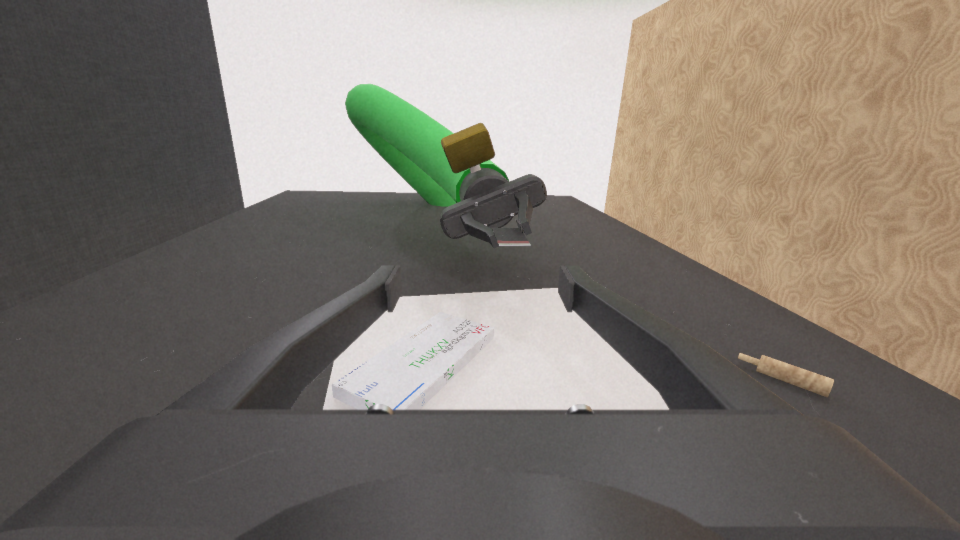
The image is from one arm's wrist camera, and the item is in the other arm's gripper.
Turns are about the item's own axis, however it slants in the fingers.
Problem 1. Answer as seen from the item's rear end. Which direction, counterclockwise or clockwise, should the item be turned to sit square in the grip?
Clockwise
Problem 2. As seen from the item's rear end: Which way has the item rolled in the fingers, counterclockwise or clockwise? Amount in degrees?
Counterclockwise, 23.3 degrees
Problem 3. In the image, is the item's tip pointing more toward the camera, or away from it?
Toward
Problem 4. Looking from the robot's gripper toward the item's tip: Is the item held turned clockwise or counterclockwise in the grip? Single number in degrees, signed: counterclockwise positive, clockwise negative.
23.3
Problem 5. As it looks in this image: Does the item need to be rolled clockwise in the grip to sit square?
No
